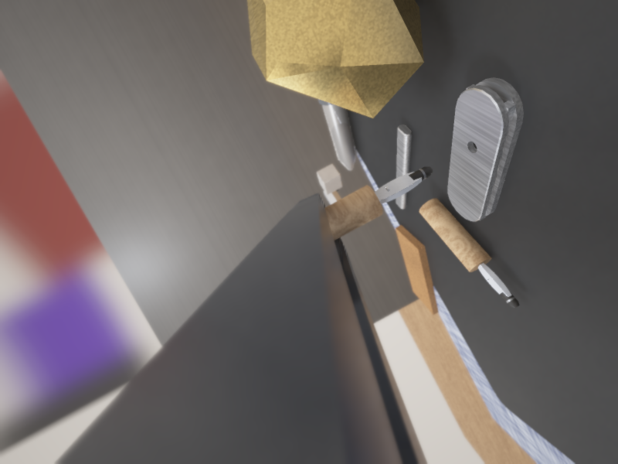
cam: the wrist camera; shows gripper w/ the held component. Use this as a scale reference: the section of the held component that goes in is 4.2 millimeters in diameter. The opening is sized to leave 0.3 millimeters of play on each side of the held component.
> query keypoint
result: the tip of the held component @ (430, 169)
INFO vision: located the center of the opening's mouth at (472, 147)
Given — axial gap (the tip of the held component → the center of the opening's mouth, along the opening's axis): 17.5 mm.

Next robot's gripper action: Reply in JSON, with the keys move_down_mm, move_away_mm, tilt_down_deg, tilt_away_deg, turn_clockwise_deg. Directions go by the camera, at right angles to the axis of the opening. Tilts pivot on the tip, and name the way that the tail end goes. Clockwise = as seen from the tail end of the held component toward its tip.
{"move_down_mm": 0.0, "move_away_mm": 0.0, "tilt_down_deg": 0, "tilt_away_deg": 0, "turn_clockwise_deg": 0}

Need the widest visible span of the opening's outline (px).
13 px

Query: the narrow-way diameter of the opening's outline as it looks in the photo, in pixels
8 px

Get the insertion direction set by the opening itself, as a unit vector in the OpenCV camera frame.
[0.88, -0.47, 0.01]

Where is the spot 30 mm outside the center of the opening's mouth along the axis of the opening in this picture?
(400, 185)

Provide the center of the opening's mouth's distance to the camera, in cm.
12.7 cm

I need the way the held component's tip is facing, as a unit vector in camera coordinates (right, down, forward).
[0.88, -0.47, 0.01]

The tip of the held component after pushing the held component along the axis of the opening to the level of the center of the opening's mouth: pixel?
(472, 147)

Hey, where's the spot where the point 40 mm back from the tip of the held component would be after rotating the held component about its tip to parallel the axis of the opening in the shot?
(334, 221)

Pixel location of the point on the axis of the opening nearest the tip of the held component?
(430, 169)
